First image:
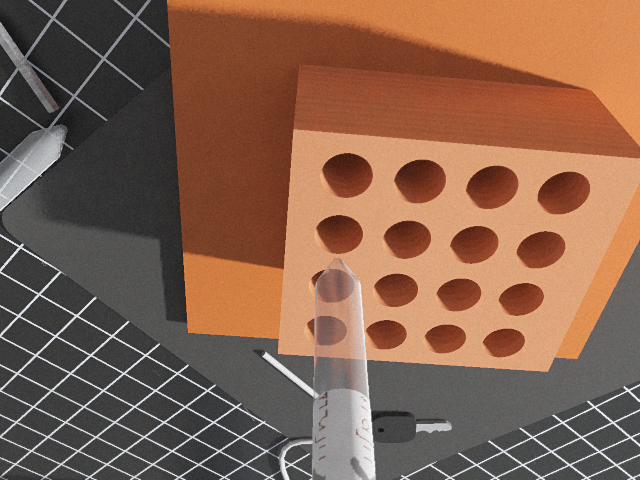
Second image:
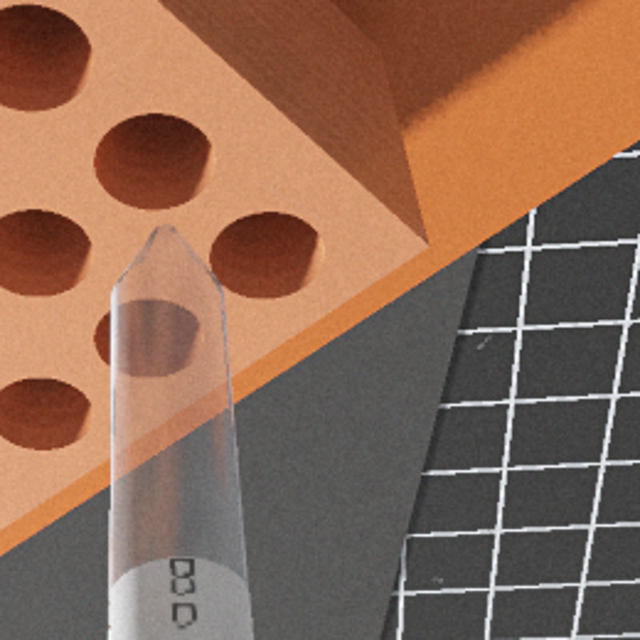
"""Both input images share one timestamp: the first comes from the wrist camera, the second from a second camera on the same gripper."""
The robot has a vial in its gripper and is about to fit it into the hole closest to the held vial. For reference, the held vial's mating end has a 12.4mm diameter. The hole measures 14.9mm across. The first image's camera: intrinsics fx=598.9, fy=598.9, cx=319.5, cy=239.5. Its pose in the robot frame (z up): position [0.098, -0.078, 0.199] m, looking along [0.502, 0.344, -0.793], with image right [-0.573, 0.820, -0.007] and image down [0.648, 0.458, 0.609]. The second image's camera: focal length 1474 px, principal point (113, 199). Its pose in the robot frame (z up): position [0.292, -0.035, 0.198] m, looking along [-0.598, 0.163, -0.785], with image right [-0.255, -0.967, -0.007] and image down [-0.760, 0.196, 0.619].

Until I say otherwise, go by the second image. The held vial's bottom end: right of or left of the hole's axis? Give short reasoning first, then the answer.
Tip at (165, 234), hole at (154, 163)
Gap along the axis ≈ 13.9 mm
Pushed straight in, it lands at (162, 162)
Its miss has a component of 8.5 px right
Scale that way ≈ 8.14 px/mm
Offset = 8.5 / 8.14 = 1.0 mm
Answer: right
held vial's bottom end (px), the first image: (337, 261)
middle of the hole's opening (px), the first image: (338, 234)
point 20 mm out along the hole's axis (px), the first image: (340, 277)
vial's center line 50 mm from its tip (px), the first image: (341, 405)
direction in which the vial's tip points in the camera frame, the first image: [0.00, -0.60, 0.80]
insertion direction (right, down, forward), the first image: [0.01, -0.61, 0.79]
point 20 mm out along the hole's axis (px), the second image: (157, 269)
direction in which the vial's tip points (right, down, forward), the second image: [0.00, -0.63, 0.78]
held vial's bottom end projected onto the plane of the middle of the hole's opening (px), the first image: (336, 233)
